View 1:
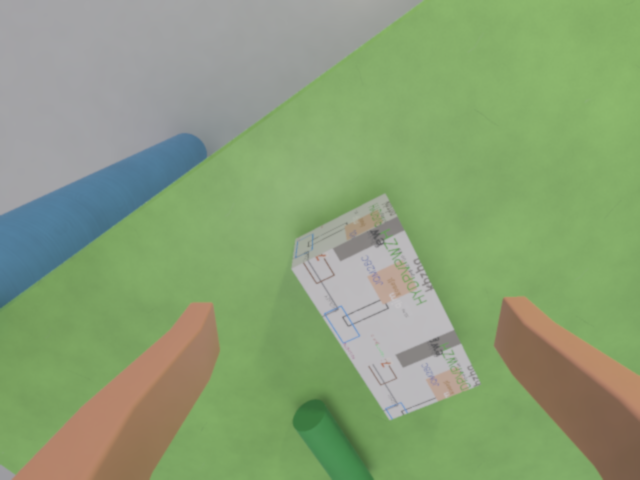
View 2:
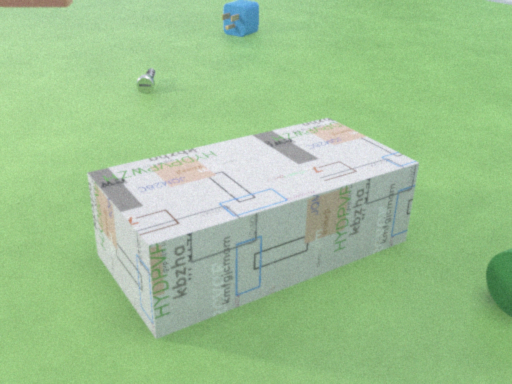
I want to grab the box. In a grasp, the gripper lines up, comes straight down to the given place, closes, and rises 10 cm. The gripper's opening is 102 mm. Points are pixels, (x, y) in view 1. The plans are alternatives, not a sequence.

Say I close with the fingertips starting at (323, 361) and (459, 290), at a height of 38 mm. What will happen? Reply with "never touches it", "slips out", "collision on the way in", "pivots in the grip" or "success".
success

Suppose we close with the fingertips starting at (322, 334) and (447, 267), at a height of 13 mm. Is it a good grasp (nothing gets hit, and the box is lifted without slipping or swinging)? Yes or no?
Yes

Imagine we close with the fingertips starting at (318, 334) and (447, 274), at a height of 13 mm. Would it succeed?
Yes
